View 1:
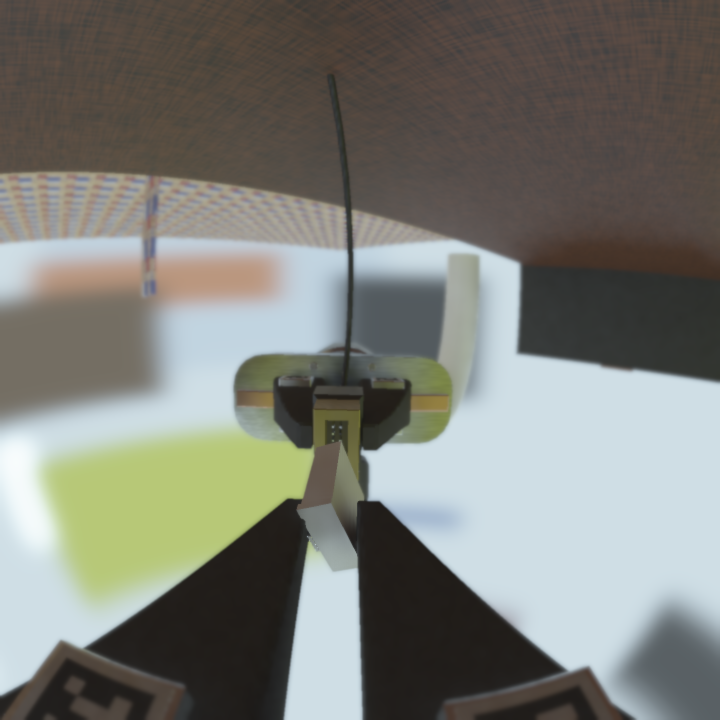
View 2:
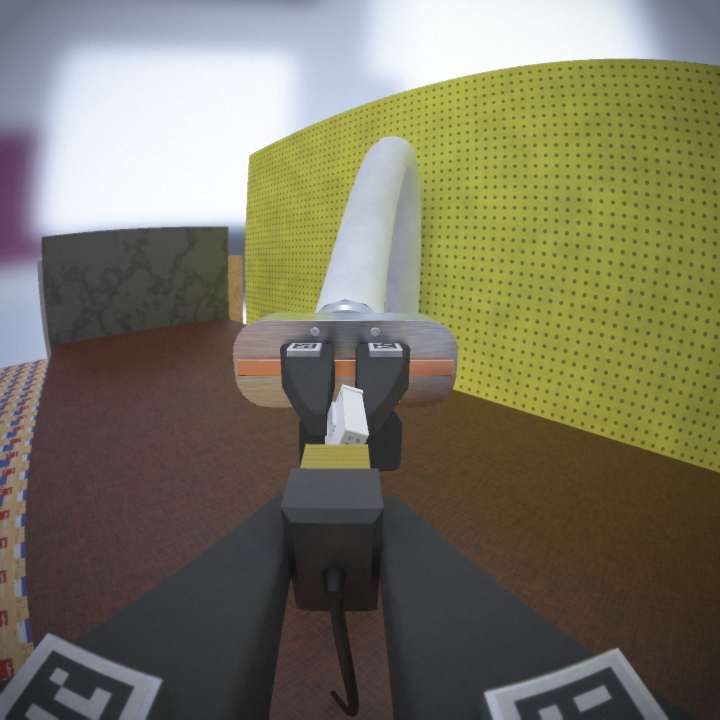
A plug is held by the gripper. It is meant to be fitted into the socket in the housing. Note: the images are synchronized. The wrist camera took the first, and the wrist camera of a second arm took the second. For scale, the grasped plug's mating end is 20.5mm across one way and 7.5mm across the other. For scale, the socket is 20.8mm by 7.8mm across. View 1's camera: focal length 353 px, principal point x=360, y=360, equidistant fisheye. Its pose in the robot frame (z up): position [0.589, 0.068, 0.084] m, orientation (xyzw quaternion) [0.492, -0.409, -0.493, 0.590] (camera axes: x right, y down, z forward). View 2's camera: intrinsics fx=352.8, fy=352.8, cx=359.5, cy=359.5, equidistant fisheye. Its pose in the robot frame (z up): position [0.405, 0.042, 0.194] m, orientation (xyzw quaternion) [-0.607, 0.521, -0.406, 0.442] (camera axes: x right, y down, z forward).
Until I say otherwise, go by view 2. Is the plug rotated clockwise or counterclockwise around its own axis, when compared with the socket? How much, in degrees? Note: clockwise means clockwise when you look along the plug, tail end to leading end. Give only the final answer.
Counterclockwise, 20°
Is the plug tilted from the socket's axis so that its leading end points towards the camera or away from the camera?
Away
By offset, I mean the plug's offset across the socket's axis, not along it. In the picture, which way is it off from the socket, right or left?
right
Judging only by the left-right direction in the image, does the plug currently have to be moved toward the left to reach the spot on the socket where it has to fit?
Yes
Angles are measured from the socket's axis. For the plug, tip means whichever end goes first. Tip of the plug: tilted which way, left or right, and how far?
3° to the right
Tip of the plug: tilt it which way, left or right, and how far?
3° to the left
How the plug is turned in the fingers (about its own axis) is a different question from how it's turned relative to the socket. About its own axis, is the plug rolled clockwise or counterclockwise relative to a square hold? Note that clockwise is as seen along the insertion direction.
Counterclockwise
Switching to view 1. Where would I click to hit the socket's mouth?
x=336, y=449
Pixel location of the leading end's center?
x=340, y=472
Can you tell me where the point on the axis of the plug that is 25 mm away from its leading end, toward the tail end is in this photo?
x=333, y=530
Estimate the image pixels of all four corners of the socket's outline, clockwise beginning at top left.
x=324, y=420, x=348, y=420, x=347, y=476, x=325, y=475
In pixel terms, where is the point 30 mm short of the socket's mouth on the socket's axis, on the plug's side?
x=332, y=492
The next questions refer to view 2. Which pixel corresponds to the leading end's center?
x=345, y=457
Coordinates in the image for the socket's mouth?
x=337, y=490
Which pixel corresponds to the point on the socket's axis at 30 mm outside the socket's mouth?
x=340, y=439
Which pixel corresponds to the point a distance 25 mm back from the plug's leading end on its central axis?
x=343, y=416
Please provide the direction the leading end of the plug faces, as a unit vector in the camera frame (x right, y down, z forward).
[0.08, 0.38, -0.92]
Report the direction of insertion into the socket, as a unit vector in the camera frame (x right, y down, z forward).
[0.03, 0.24, -0.97]
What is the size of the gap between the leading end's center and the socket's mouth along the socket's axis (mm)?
17 mm
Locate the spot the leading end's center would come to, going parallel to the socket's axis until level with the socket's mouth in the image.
x=345, y=489
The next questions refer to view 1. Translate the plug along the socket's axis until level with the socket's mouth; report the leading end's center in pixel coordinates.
x=342, y=449
